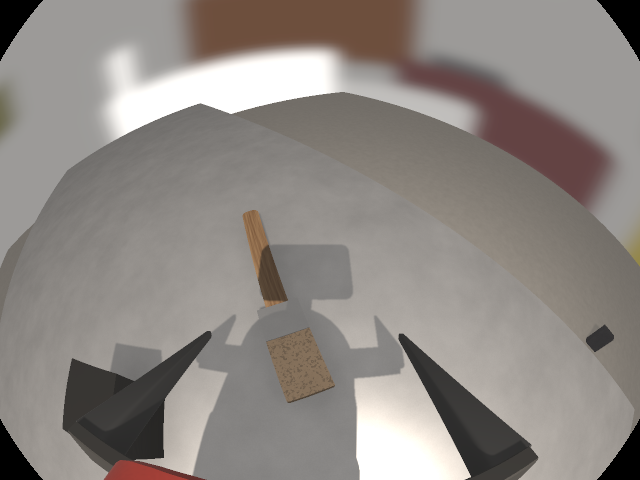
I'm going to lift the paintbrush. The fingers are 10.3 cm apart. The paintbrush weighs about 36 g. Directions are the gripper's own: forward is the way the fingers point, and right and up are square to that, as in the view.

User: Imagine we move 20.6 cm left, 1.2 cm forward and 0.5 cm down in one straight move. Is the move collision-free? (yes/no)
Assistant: yes

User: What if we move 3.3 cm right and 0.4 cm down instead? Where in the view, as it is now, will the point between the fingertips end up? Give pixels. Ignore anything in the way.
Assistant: (363, 344)

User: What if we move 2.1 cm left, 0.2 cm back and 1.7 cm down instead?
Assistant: (265, 365)
